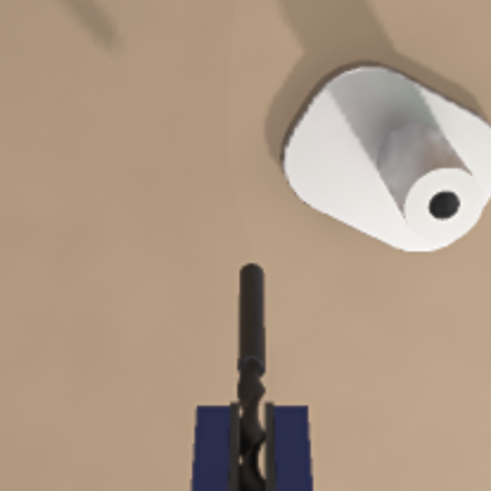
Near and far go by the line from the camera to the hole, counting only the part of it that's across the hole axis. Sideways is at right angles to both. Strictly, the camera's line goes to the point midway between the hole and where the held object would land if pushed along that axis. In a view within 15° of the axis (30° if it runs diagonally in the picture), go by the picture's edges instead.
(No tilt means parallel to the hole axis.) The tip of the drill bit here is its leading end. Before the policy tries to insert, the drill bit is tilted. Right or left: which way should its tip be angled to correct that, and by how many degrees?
Left, 8 degrees
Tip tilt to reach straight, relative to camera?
5° toward the camera.
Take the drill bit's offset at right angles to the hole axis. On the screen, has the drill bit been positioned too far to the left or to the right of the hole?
It has been positioned too far to the left.
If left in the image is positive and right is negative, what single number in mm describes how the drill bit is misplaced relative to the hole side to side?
+30.8 mm
